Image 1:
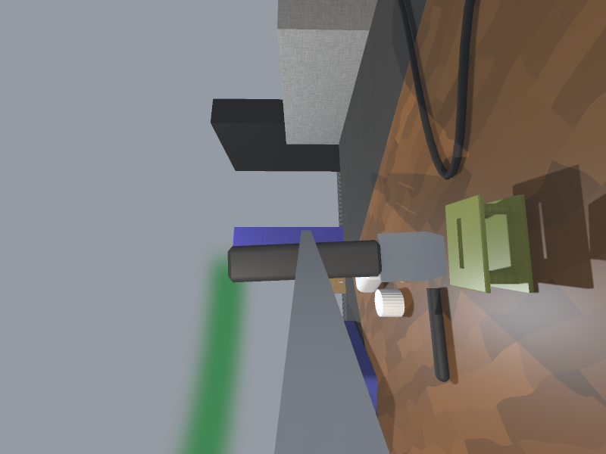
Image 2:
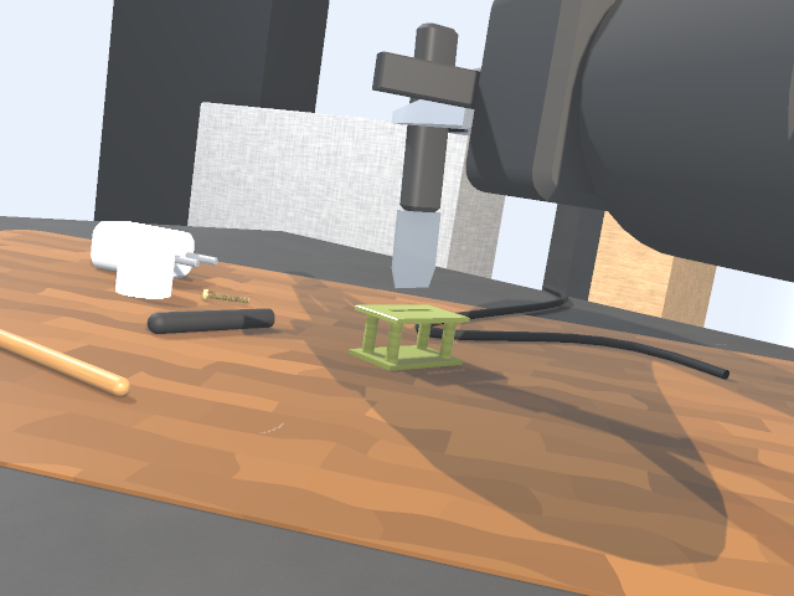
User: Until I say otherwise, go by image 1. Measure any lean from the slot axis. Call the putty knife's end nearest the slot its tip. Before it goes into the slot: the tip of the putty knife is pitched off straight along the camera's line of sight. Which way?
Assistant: Toward the lens
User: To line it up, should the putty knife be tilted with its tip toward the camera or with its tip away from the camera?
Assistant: Tilt it 2° with its tip away from the camera.
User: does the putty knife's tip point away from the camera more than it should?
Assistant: no
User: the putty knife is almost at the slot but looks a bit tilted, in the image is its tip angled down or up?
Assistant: its tip is angled up.
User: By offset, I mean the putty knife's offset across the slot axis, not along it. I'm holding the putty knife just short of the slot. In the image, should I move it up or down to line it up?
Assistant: up
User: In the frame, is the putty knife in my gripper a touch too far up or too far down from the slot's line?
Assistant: down
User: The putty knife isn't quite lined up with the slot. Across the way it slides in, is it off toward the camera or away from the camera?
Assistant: toward
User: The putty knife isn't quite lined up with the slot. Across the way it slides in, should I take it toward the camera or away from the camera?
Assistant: away
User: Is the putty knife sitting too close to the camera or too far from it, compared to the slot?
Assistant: Too close
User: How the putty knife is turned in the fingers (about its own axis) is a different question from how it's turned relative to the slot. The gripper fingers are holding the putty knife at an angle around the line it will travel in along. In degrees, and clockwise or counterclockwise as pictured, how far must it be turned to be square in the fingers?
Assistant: 23 degrees, clockwise
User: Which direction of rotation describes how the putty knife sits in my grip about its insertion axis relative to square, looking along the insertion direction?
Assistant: Counterclockwise
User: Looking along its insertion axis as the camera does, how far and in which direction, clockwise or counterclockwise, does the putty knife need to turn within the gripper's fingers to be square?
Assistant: It needs to turn 23° clockwise in the fingers.
